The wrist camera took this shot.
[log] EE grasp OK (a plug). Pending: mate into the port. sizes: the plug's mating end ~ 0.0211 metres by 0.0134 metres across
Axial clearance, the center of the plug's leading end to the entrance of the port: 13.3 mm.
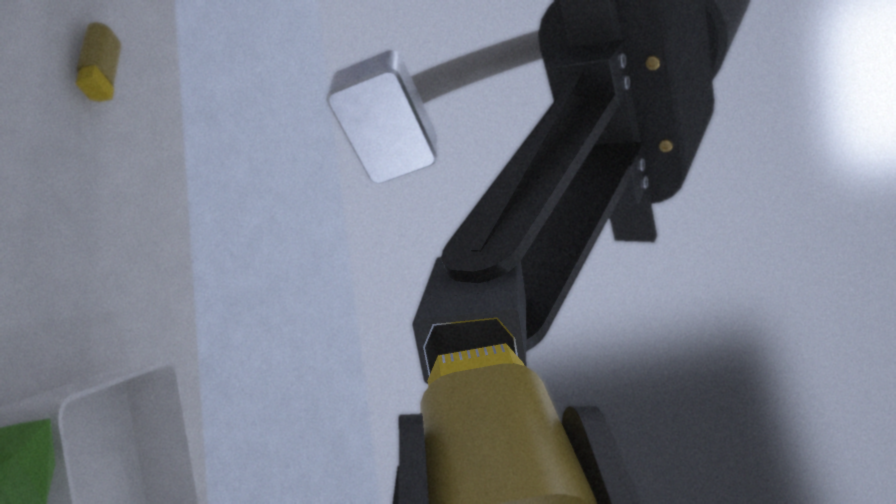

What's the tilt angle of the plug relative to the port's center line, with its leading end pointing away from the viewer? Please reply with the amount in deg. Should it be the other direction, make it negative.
3

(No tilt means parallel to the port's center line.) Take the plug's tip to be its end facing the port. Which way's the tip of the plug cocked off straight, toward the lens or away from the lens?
Away

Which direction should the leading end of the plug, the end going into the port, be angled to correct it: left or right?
right

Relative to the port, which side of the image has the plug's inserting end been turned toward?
Left

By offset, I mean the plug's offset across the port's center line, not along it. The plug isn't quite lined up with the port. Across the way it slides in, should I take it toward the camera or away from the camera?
away

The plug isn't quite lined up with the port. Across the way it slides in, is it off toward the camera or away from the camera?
toward

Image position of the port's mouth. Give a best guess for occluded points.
(469, 348)

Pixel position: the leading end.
(476, 376)

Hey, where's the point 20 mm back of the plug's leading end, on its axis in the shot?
(489, 428)

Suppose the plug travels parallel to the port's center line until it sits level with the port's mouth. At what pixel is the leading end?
(480, 347)
